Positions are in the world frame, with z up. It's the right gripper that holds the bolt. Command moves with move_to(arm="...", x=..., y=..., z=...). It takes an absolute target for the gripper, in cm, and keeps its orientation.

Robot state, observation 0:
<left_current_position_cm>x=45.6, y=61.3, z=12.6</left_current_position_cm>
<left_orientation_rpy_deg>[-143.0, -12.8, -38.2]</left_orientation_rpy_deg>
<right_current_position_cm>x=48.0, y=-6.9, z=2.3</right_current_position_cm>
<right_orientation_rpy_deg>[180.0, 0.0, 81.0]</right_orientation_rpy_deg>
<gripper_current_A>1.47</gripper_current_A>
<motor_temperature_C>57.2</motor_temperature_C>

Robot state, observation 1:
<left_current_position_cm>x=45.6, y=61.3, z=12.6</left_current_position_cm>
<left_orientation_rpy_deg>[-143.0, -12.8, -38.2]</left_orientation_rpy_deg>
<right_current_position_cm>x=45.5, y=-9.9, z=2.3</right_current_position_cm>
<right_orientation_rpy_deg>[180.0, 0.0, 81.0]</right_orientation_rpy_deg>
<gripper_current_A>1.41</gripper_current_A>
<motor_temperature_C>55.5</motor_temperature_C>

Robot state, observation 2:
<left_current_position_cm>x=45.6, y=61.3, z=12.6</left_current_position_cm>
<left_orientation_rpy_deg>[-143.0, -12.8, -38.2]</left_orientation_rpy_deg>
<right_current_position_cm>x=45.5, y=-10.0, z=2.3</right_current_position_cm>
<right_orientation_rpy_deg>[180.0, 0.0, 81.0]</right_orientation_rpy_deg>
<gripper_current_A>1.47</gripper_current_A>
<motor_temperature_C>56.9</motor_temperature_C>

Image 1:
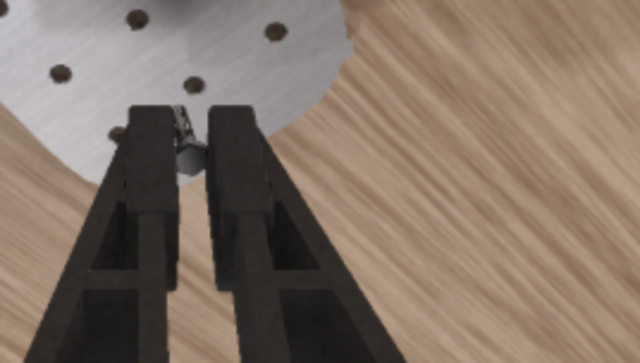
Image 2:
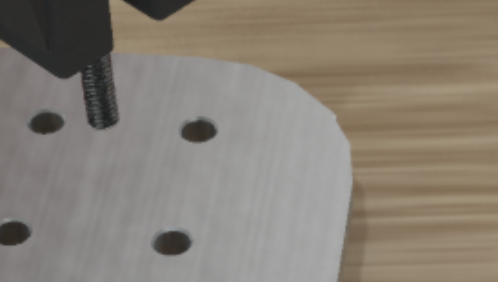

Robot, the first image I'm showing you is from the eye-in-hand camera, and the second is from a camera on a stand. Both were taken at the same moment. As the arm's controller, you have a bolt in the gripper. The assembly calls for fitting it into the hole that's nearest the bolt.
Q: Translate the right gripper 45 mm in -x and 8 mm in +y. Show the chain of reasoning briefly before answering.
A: Now at x=45.5, y=-10.0, z=2.3
Move by x=-4.5, y=0.8, z=0.0
x: 45.5 - 4.5 = 41.0
y: -10.0 + 0.8 = -9.2
z: 2.3 + 0.0 = 2.3
=> move_to(arm="right", x=41.0, y=-9.2, z=2.3)
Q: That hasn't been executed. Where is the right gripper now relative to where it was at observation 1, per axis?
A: x=0.0, y=-0.1, z=0.0
